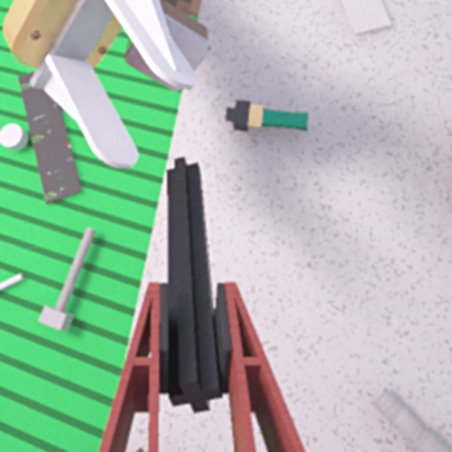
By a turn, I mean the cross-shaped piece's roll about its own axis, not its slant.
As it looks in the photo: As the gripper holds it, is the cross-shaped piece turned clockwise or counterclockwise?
Counterclockwise

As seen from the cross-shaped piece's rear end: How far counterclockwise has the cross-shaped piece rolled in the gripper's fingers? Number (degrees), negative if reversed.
17
